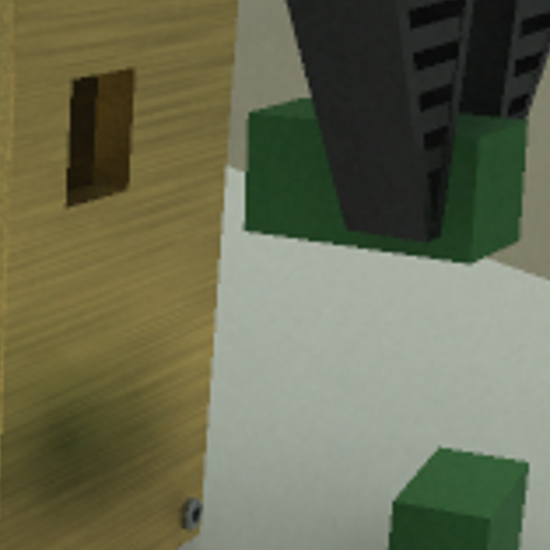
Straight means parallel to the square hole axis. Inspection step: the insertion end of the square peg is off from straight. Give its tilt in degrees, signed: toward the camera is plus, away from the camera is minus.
-3°
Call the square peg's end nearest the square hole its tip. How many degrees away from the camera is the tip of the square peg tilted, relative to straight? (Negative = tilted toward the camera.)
3°
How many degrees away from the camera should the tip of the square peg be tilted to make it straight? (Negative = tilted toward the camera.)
-3°
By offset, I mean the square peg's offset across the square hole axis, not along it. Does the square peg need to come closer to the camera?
No.
